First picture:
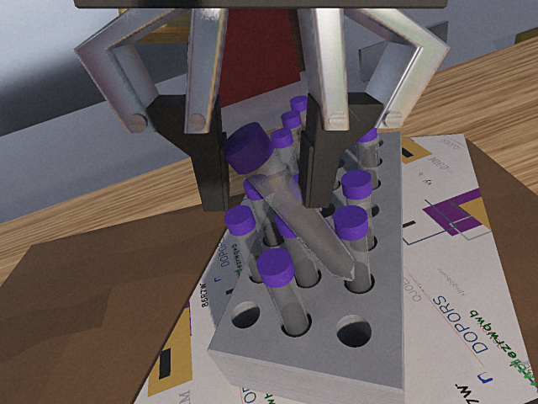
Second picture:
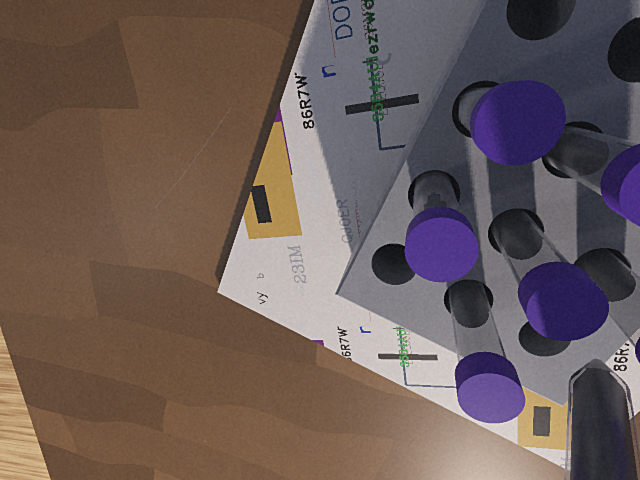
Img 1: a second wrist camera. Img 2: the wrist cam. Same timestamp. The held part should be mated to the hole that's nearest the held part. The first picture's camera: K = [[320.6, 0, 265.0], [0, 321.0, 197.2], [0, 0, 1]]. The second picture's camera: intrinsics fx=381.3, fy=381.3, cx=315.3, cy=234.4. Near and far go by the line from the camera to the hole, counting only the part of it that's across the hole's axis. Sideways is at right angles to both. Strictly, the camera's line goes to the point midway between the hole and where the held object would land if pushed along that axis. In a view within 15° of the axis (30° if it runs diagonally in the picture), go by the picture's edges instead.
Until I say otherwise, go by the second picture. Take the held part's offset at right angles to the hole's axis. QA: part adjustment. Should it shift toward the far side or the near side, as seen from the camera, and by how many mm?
Far side, 5.5 mm

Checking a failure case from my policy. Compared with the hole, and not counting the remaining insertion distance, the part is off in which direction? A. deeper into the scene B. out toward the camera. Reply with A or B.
B

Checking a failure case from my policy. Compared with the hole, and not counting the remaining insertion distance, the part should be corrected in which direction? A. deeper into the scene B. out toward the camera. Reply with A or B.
A

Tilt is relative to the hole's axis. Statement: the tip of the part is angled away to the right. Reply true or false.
true

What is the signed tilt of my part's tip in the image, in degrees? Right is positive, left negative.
16°

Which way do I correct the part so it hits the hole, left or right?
left

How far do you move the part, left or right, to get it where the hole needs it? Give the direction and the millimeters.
8.7 mm left

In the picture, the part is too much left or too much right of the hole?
Too much right
